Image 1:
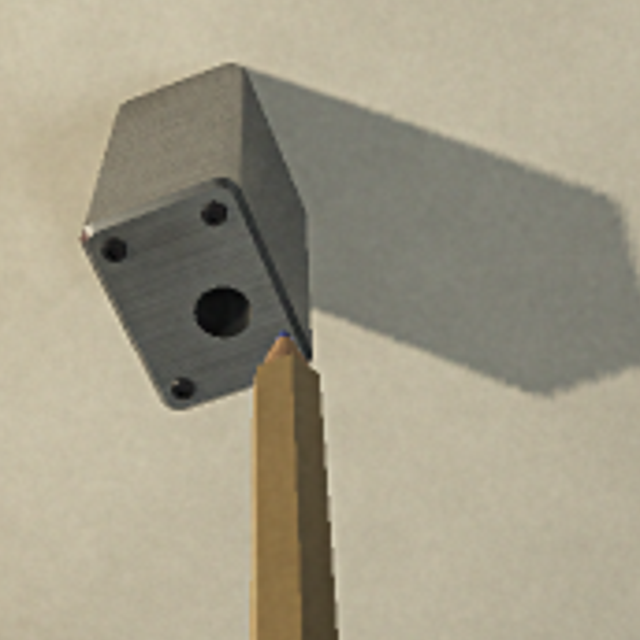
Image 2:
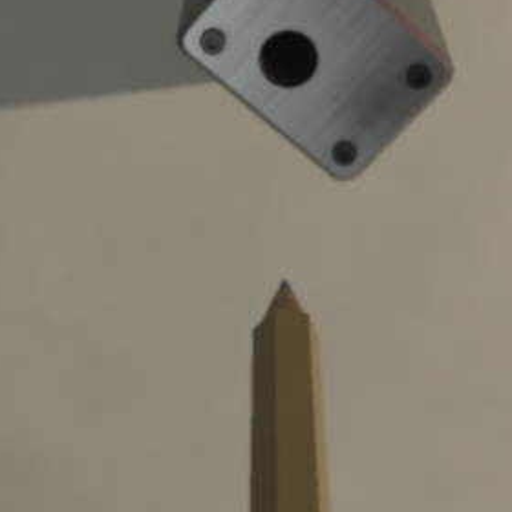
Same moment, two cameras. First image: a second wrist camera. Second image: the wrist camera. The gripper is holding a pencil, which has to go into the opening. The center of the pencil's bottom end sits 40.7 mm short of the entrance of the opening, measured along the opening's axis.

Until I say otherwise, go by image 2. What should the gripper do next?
Move the pencil 1.2 mm right and 21.3 mm towards the camera. Then guide it straight in.
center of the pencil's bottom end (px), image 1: [284, 333]
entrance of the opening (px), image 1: [223, 312]
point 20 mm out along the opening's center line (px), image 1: [219, 370]
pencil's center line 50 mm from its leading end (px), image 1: [290, 534]
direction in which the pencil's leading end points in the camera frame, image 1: [0.00, -0.51, 0.86]
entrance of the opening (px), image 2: [288, 59]
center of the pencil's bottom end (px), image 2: [284, 282]
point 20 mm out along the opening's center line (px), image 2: [289, 100]
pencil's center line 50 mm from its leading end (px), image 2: [289, 487]
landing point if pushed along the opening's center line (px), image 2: [283, 175]
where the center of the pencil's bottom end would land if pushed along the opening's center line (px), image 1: [282, 216]

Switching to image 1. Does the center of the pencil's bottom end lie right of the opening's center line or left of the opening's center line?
right

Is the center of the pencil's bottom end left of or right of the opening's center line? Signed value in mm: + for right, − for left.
9.8
